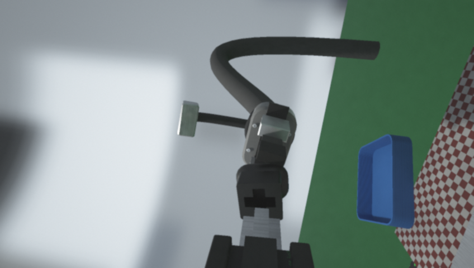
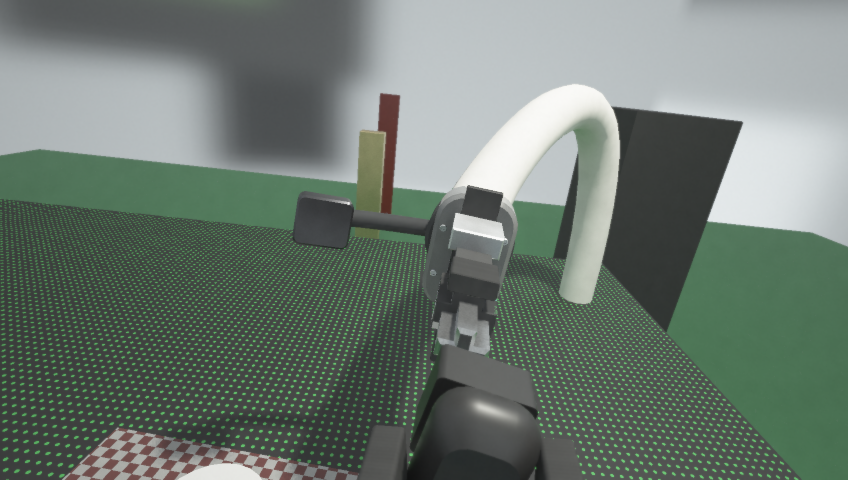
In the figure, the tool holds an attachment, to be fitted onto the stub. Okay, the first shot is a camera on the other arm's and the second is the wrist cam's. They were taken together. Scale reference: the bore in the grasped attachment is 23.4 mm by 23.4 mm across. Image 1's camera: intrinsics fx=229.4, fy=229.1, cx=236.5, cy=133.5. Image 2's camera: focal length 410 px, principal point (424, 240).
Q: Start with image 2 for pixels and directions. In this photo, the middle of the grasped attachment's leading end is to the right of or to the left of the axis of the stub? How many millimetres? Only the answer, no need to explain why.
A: 4.8 mm right

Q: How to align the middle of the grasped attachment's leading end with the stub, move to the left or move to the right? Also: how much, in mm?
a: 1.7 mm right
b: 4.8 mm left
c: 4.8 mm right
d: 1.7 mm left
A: b

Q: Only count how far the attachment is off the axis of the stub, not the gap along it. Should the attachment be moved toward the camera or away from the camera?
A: away from the camera

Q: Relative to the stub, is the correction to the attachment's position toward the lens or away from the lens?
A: Away from the lens

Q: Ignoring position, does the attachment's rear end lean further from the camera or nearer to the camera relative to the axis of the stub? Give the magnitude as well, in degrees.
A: 2° further

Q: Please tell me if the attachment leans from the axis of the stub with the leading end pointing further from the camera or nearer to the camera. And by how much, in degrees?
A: 2° nearer

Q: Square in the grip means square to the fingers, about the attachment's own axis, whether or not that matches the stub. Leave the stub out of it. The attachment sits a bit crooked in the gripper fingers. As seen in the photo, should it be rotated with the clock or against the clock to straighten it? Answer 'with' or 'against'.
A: against

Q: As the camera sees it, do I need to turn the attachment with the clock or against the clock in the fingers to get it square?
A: against

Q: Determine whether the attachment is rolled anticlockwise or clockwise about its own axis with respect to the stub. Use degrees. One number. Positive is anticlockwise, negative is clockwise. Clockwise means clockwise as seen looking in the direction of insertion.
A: -7

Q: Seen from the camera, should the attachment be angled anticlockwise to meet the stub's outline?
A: Yes

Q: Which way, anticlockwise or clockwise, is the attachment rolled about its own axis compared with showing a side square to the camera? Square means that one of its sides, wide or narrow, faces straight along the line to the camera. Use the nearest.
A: clockwise
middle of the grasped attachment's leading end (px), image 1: (259, 202)
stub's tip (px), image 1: (261, 221)
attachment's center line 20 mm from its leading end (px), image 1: (261, 187)
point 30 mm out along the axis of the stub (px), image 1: (262, 193)
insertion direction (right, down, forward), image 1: [-0.13, 0.35, -0.93]
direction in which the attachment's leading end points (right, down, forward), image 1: [-0.17, 0.34, -0.93]
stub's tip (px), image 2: (461, 354)
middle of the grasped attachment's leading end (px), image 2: (471, 392)
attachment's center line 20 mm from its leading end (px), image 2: (471, 436)
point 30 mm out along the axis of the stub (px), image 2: (457, 402)
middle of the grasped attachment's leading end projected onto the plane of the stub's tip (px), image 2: (472, 353)
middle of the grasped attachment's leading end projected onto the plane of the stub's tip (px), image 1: (258, 226)

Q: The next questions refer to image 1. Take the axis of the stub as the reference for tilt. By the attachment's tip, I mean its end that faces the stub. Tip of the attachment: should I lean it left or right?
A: Right.

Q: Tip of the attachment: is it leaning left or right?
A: Left.
